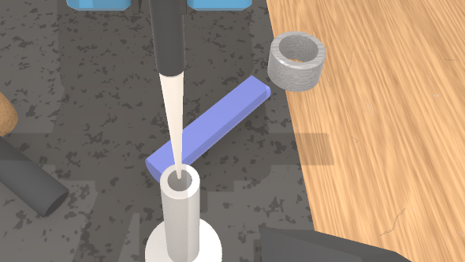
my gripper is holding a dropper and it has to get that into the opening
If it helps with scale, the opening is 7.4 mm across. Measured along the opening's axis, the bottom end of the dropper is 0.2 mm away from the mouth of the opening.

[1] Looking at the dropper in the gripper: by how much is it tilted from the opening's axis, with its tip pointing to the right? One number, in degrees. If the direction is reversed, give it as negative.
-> +1
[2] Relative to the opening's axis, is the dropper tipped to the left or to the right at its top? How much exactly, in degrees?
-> left, 1 deg
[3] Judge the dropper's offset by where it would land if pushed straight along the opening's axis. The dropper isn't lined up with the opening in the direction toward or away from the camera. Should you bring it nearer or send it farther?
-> Nearer
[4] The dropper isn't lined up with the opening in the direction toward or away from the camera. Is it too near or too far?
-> Too far
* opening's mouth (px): x=179, y=180
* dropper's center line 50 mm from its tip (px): x=170, y=60
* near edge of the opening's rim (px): x=180, y=191
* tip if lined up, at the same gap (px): x=179, y=179
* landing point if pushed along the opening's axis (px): x=179, y=177
